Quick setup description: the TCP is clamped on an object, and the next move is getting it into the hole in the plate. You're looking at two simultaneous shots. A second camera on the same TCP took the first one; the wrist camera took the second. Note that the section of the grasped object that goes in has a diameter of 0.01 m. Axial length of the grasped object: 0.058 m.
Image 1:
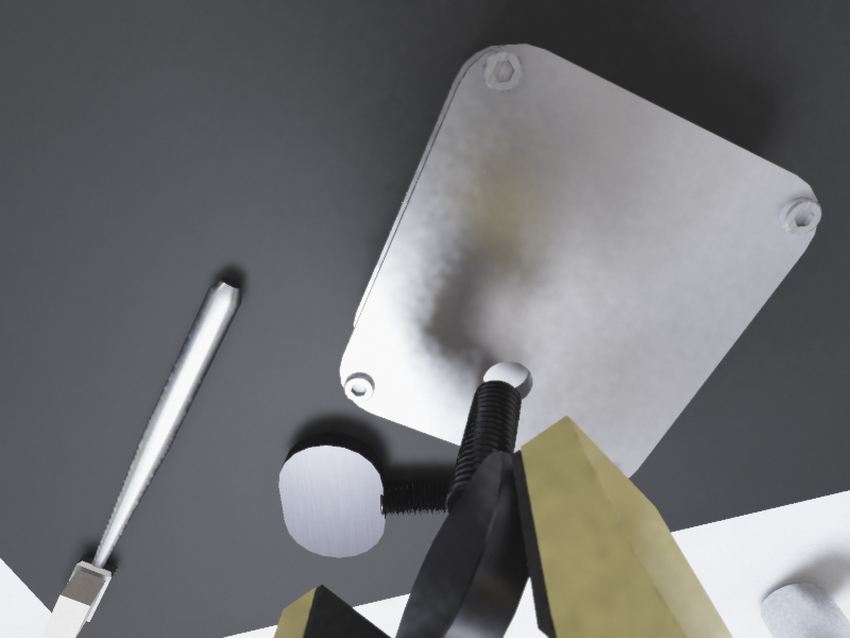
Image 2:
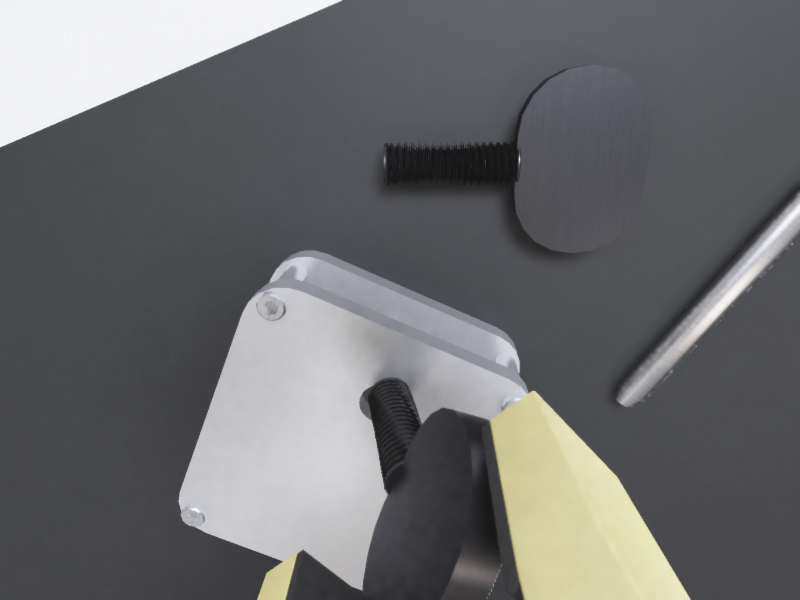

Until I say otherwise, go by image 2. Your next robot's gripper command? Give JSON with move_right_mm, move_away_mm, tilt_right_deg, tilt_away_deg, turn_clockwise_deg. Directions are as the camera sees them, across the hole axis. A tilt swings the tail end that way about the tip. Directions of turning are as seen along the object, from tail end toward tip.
{"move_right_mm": -1.5, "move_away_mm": 3.3, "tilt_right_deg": -12, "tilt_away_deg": 5, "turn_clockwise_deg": 0}
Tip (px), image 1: [497, 398]
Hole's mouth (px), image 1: [507, 383]
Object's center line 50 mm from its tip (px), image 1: [450, 622]
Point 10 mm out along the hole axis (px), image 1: [513, 411]
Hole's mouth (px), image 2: [381, 404]
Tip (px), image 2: [389, 396]
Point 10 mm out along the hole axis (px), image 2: [376, 430]
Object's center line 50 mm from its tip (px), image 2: [436, 576]
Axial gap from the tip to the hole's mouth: 1.1 mm
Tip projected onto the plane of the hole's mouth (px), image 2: [390, 393]
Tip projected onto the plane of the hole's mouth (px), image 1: [497, 395]

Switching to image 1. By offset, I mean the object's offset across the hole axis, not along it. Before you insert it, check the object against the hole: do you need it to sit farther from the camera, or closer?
Closer
